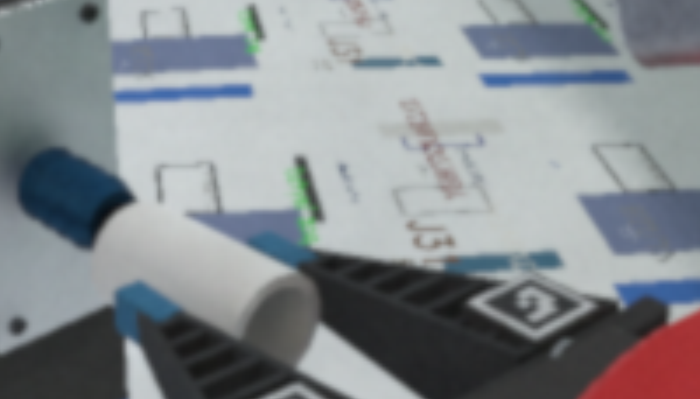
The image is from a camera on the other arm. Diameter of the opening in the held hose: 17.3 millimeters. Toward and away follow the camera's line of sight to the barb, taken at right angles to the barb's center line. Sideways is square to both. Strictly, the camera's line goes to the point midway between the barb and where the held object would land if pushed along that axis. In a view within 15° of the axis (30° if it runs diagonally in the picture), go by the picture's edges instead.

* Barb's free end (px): [115, 221]
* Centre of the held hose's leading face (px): [134, 253]
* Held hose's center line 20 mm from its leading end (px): [200, 290]
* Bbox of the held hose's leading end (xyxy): [89, 200, 177, 305]
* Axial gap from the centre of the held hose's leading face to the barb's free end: 5.9 mm
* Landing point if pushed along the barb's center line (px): [116, 242]

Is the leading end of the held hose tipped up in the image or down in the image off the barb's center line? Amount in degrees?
Down, 1.5°

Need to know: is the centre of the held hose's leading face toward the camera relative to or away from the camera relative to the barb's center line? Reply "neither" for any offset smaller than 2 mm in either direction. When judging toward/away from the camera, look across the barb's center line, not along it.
Away
